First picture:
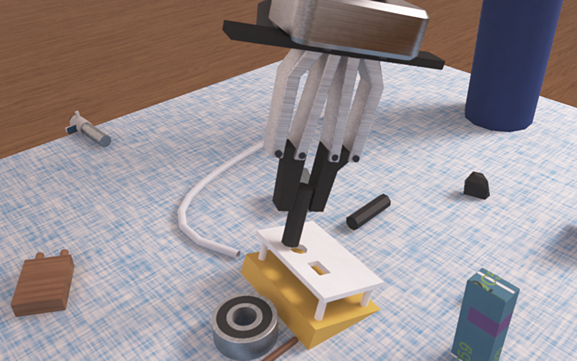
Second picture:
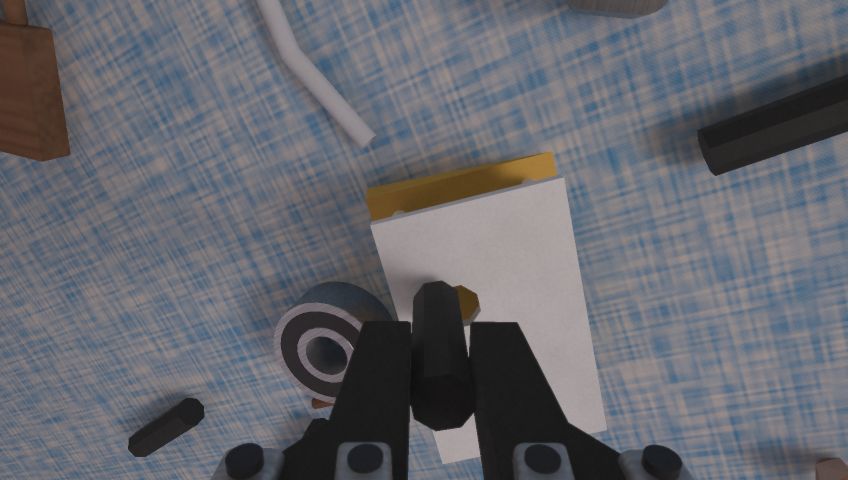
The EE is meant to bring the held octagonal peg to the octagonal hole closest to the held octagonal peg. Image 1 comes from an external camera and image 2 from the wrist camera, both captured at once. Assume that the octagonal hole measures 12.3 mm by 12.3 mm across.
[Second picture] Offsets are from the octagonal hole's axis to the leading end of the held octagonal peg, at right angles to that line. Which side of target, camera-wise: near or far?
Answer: Near.
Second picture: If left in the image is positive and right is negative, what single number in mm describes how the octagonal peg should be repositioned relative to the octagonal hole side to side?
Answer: -5.1 mm
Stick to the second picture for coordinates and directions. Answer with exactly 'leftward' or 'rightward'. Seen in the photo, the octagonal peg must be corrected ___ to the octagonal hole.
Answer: rightward
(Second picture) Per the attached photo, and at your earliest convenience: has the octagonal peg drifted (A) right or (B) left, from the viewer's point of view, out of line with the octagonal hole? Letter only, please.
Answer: B
